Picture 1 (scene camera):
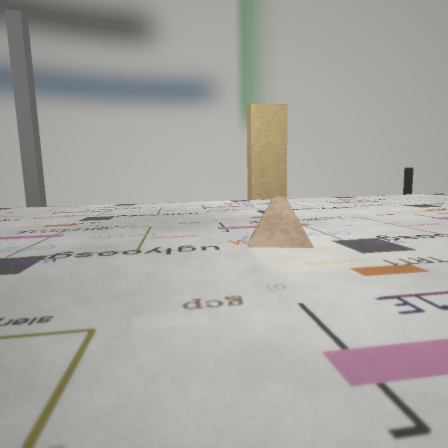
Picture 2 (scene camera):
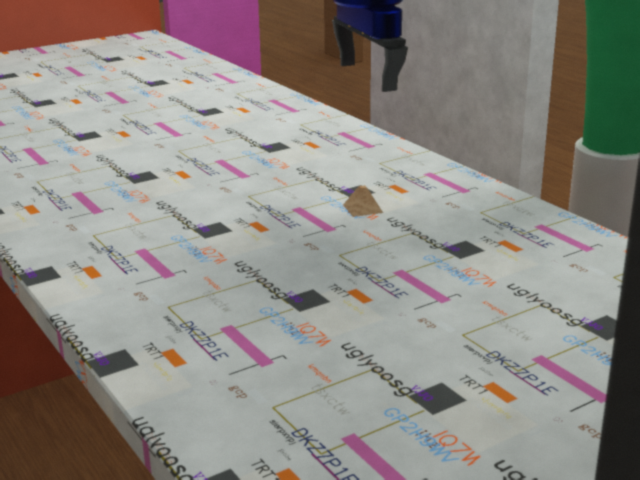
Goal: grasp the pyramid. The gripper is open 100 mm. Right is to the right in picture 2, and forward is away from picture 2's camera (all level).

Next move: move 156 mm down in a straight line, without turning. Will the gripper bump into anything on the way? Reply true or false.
true
